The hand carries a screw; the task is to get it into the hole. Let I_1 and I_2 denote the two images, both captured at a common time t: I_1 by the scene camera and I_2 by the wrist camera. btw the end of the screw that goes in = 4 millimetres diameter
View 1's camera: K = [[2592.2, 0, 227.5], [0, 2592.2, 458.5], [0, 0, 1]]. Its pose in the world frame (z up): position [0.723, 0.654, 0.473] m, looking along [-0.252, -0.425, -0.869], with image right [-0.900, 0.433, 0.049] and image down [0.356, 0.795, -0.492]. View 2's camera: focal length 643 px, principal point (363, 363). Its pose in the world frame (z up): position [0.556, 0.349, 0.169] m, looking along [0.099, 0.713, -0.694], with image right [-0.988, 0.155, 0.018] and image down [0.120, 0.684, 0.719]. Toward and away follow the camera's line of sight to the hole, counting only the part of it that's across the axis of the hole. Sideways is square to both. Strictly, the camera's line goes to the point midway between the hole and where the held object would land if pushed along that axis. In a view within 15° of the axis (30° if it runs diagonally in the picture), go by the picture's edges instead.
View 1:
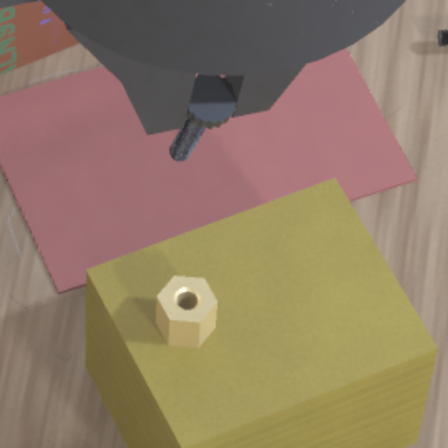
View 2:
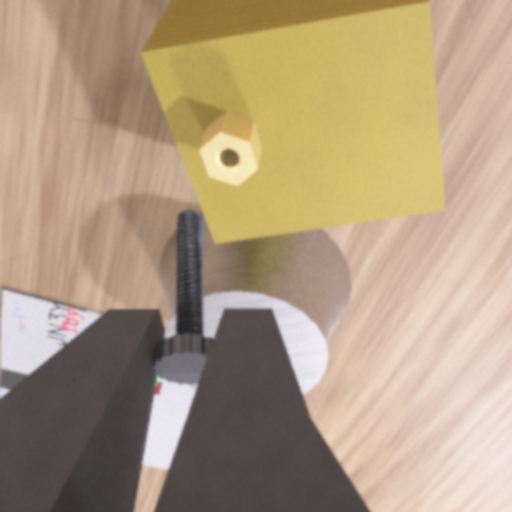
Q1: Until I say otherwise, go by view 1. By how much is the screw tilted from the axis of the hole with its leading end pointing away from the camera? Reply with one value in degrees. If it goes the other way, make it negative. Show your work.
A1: Leading end at (179, 152)
20 mm back along its center line: (202, 111)
If it were straight, that would be at (182, 85)
The difference has a component of 21.2 px nearer to the camera
At about 4.49 px/mm, that's 21.2 / 4.49 = 4.7 mm
Its tail end leans asin(4.7 / 20) = 14° that way, so its leading end points further from the camera
Answer: +14

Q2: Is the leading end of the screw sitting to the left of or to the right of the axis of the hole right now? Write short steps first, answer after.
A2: Leading end at (179, 152), hole at (187, 299)
Gap along the axis ≈ 35.5 mm
Pushed straight in, it lands at (173, 259)
Its miss has a component of 16.2 px to the left
Scale that way ≈ 5.09 px/mm
Offset = 16.2 / 5.09 = 3.2 mm
Answer: Left

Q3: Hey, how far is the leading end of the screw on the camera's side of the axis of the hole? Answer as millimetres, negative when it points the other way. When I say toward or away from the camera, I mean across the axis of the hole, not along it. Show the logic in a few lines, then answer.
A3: View 1: leading end at (179, 152), hole at (187, 299)
View 2: leading end at (190, 217), hole at (229, 159)
Let g be the gap along the axis, d the offset away from view 1's camera, and s the offset to the right in view 1
s ≈ -3.2 mm
In view 1 it looks 26.9 mm out along the axis: 0.55 g + 0.84 d = 26.9
In view 2 it looks 10.1 mm out along the axis: 0.5 g - 0.87 d - 0.03 s = 10.1
Solving: g = 35.4 mm, d = 8.8 mm
Answer: -8.8
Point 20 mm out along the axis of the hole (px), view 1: (191, 241)
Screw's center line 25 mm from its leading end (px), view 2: (189, 359)
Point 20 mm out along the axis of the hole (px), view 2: (215, 214)
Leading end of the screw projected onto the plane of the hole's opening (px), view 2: (221, 114)

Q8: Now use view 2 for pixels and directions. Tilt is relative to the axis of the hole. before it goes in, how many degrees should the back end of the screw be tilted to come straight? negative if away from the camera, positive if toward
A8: +13°
